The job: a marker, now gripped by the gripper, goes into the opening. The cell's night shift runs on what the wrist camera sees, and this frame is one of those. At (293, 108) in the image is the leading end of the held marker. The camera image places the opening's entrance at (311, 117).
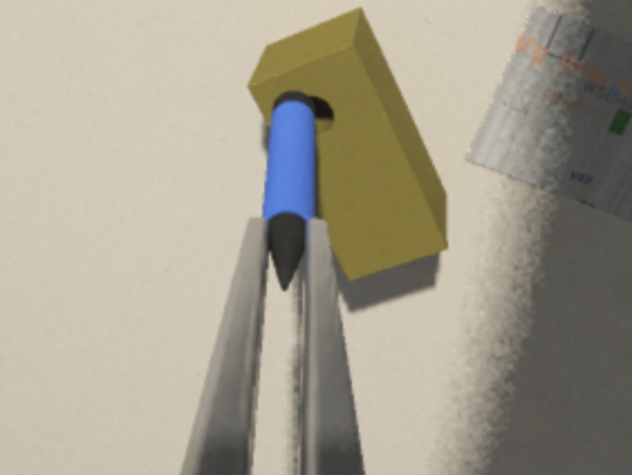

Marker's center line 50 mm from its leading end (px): (289, 197)
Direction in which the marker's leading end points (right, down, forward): [0.05, -0.54, 0.84]
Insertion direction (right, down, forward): [0.16, -0.53, 0.83]
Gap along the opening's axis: 2 mm
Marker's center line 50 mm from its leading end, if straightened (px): (263, 196)
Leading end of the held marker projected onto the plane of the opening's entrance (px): (294, 105)

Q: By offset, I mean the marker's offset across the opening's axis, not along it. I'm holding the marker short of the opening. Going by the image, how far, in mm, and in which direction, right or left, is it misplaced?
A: 5 mm, left

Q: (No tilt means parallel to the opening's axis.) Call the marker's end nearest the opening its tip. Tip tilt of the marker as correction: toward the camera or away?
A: As correction, the tip should be tilted 2° toward the camera.

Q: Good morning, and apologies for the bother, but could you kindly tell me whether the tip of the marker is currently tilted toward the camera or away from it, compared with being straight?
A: Away

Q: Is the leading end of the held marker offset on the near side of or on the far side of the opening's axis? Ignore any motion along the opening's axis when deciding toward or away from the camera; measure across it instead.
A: Near side

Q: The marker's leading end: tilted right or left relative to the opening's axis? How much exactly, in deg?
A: Left, 6°
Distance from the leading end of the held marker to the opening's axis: 6 mm
